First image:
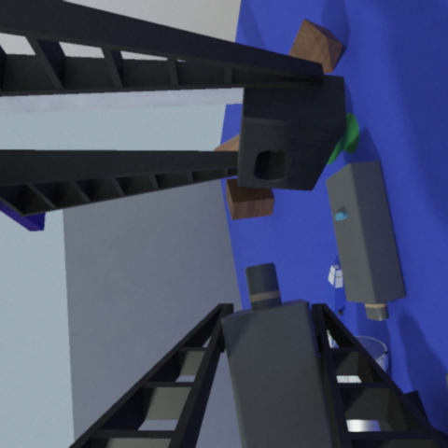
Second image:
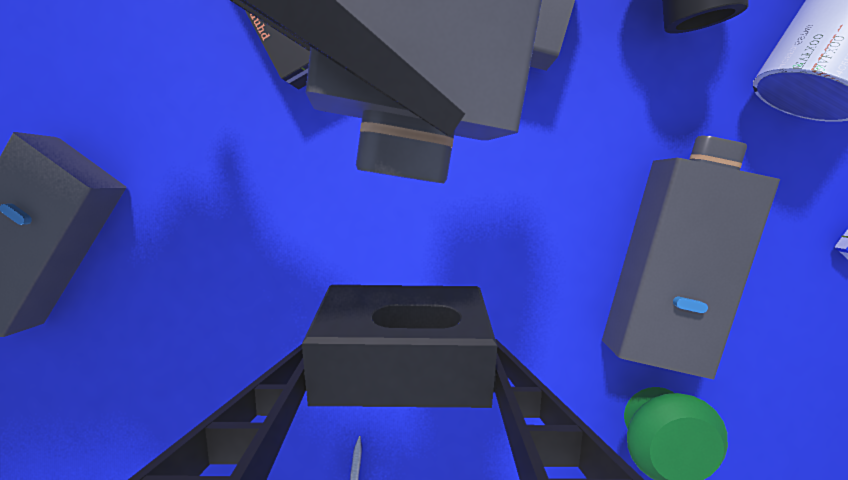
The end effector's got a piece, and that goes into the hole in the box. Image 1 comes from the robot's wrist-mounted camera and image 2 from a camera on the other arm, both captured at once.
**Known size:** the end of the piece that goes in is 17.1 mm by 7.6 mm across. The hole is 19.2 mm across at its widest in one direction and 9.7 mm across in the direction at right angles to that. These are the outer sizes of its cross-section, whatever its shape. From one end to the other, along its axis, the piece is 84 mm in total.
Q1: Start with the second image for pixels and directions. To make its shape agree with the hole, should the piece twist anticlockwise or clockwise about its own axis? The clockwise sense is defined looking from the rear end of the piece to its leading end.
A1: Clockwise
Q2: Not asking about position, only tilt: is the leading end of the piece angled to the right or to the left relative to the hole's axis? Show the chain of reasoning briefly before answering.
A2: Leading end at [401, 177]
20 mm back along its center line: [417, 65]
If it were straight, that would be at [401, 59]
The difference has a component of 16.7 px to the right
At about 5.74 px/mm, that's 16.7 / 5.74 = 2.9 mm
Its rear end leans asin(2.9 / 20) = 8° that way, so its leading end points to the left
So: Left
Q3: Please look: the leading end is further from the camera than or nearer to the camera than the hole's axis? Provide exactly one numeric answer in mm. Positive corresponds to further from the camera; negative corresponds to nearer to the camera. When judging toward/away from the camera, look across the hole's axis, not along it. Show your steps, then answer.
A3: The second image: leading end at [401, 177], hole at [416, 315]
The first image: leading end at [260, 266], hole at [271, 166]
Let g be the gap along the axis, d the offset away from the second image's camera, and s the offset to the right in the second image
s ≈ -3.1 mm
In the second image it looks 25.3 mm out along the axis: 0.87 g + 0.5 d + 0.01 s = 25.3
In the first image it looks -2.5 mm across the axis (right is positive): 1.0 d - 0.09 s = -2.5
Solving: g = 30.7 mm, d = -2.8 mm
So: -2.8
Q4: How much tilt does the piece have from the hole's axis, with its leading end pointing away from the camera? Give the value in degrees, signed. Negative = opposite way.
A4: -12
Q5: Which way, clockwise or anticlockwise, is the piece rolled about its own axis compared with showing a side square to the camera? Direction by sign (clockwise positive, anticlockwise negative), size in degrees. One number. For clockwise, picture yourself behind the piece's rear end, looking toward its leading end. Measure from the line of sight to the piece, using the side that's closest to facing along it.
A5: -7
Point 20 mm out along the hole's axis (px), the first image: [270, 231]
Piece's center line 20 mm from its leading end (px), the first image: [274, 345]
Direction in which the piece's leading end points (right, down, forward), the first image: [-0.18, -0.97, 0.16]
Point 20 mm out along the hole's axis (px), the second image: [417, 227]
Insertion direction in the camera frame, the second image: [-0.02, 0.94, 0.33]
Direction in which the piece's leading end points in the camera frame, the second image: [-0.15, 0.98, 0.12]
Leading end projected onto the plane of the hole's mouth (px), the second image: [401, 322]
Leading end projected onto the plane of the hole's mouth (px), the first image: [263, 161]
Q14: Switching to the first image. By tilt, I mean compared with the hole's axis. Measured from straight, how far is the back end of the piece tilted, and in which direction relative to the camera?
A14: 9°, away from the camera
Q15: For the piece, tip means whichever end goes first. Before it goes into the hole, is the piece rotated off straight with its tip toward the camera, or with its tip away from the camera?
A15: It's rotated with its tip toward the camera.
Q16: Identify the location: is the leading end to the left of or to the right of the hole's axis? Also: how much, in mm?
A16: Left, 2.6 mm
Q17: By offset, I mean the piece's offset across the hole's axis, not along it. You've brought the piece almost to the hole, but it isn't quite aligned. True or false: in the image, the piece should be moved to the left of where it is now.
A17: False
